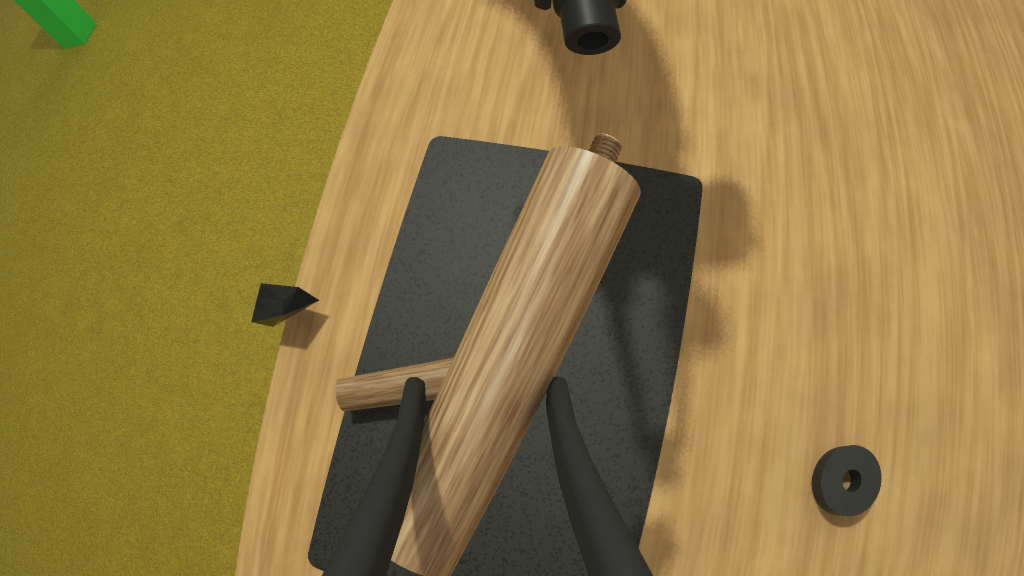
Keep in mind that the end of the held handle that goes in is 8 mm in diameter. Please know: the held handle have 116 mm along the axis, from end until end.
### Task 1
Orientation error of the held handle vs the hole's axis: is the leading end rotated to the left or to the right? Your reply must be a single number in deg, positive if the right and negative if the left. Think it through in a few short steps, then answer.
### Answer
Leading end at (609, 141)
50 mm back along its center line: (528, 315)
If it were straight, that would be at (633, 333)
The difference has a component of 101.3 px to the left
At about 4.14 px/mm, that's 101.3 / 4.14 = 24.5 mm
Its tail end leans asin(24.5 / 50) = 29° that way, so its leading end points to the right
So: +29

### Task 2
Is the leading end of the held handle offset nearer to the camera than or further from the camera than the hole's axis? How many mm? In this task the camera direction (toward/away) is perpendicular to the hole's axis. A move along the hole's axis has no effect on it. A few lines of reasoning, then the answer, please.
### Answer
Leading end at (609, 141), hole at (593, 40)
Gap along the axis ≈ 28.6 mm
Pushed straight in, it lands at (593, 50)
Its miss has a component of 9.8 px further from the camera
Scale that way ≈ 1.94 px/mm
Offset = 9.8 / 1.94 = 5.1 mm
So: 5.1 mm further

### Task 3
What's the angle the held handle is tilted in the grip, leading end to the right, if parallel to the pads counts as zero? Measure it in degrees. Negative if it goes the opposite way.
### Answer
+26
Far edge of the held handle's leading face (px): (609, 148)
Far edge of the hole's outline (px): (594, 48)
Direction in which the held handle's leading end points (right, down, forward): [0.43, -0.90, 0.12]
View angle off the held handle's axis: 64°
